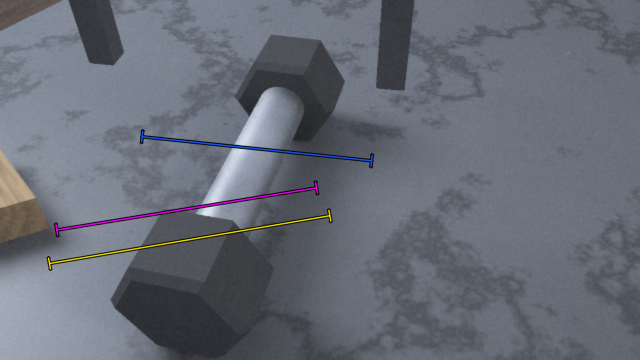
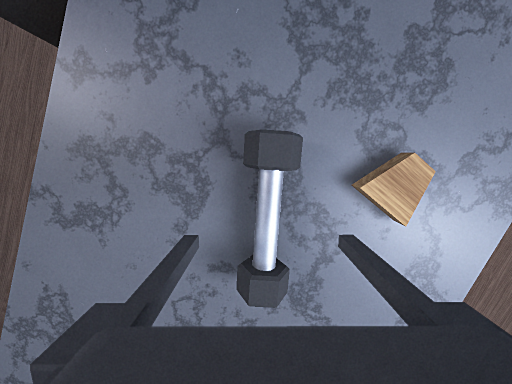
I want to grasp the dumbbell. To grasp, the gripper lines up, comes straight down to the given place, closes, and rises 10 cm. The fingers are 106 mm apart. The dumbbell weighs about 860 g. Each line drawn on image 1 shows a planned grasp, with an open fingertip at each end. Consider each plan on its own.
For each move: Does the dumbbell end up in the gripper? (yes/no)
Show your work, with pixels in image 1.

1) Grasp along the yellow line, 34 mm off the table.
Open fingertips: (49, 263) and (329, 215)
Way in: clear.
The fingers overlap it by 13 mm from their tips.
They meet a corner or a slope.
That's too steep for friction to hold.
Answer: no

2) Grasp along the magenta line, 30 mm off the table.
Open fingertips: (56, 229) and (316, 187)
Way in: clear.
The fingers overlap it by 5 mm from their tips.
They meet a corner or a slope.
That's too steep for friction to hold.
Answer: no
